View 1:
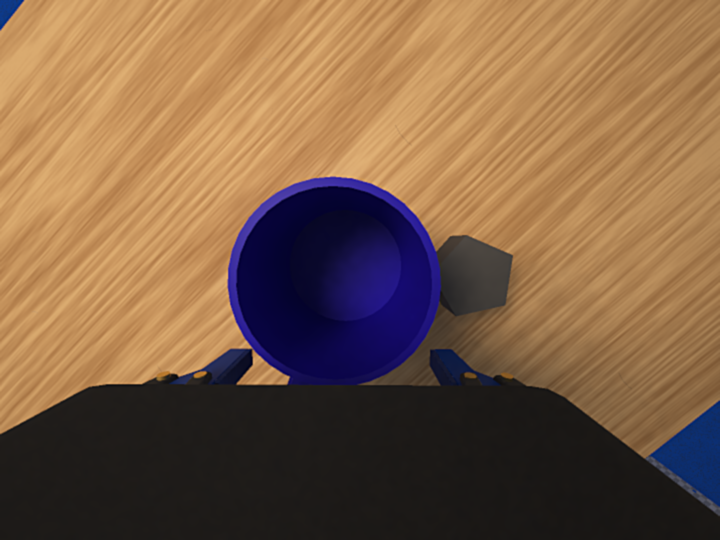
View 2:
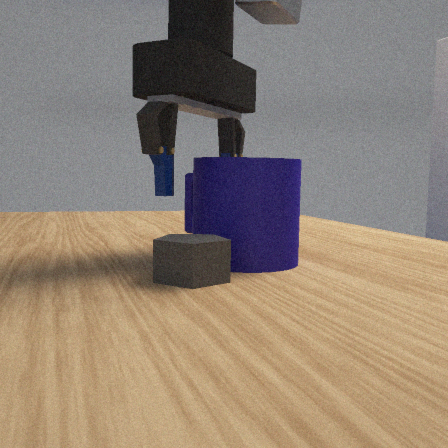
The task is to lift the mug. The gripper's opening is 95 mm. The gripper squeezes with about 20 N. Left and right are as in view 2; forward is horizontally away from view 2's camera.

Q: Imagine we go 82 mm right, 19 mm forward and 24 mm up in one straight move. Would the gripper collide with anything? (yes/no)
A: yes
